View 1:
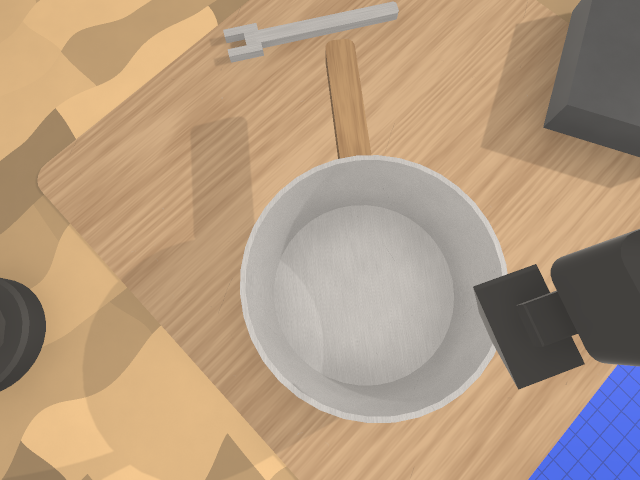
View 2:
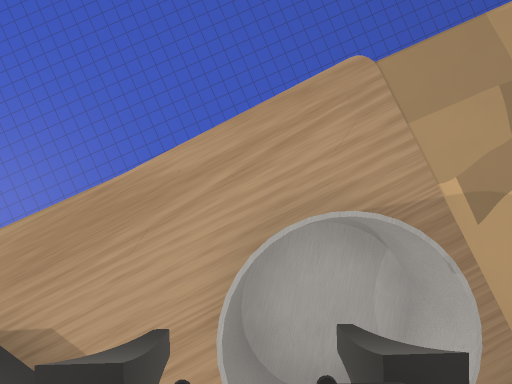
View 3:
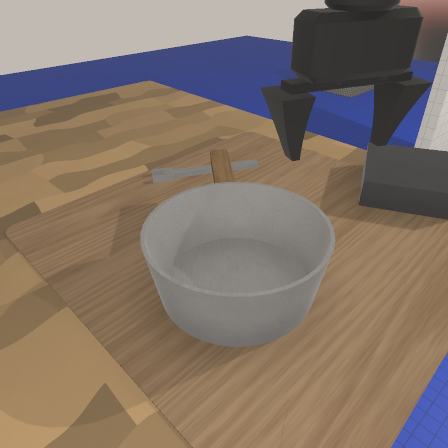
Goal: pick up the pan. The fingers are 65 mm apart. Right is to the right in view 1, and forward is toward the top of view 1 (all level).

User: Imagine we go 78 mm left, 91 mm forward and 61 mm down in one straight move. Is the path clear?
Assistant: Yes.
